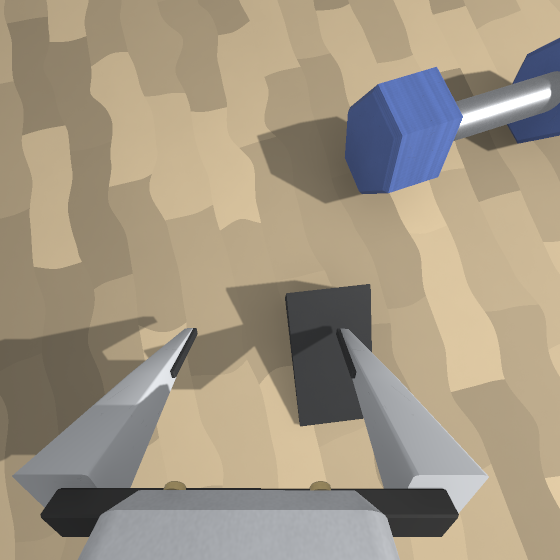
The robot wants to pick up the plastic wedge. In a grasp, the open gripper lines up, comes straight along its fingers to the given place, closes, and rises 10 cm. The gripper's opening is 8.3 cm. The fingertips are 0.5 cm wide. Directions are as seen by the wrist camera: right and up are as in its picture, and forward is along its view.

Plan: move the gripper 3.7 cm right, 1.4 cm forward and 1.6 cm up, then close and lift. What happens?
It's held firmly, and lifts cleanly.

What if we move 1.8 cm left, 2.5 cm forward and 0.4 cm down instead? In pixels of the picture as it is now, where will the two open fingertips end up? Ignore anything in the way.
(184, 328) and (301, 328)

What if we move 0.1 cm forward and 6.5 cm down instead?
(197, 438) and (335, 438)

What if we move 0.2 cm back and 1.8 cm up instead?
(195, 300) and (336, 300)

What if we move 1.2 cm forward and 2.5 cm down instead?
(204, 364) and (331, 365)

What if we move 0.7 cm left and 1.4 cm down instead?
(186, 354) and (325, 354)
